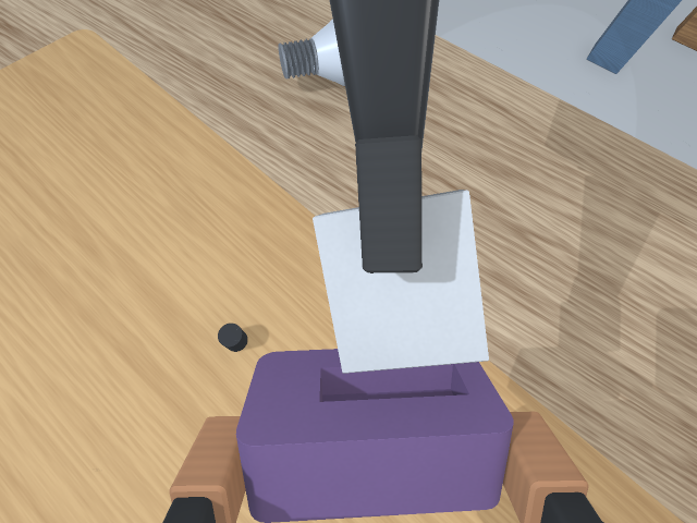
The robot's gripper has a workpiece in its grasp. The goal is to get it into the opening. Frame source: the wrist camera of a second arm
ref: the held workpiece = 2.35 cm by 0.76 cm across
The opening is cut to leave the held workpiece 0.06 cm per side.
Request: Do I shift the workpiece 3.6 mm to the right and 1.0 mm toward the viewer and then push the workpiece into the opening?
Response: Not yet. That move goes the wrong way. Tilt the workpiece's tail end 10.4 degrees to the right and 9.3 degrees toward the viewer, pivoting on its leading end. Roll it 10.9 degrees anticlockwise, as seen from its tail end. Shift the workpiece 3.6 mm to the left and 1.0 mm toward the viewer. Then push it straight in.

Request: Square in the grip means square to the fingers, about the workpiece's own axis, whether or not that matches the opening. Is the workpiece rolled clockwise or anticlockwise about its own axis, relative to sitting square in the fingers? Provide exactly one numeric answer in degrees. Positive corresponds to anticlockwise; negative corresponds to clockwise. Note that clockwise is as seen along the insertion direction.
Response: 0.4

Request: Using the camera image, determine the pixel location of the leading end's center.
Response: (413, 357)

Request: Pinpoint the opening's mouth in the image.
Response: (391, 380)

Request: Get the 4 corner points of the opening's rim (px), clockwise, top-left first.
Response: (320, 367), (453, 361), (469, 394), (319, 401)

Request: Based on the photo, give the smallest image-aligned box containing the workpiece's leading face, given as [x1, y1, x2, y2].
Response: [342, 341, 489, 374]

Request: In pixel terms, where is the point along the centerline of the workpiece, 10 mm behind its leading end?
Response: (404, 301)

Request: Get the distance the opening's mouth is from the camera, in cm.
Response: 6.8 cm

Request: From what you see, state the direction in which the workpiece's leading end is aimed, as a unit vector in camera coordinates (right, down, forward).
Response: [0.18, 0.97, 0.17]

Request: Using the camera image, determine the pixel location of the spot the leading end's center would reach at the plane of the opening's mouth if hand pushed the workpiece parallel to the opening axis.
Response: (412, 378)

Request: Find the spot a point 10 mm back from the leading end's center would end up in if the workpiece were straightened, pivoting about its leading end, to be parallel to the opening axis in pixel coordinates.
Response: (415, 305)
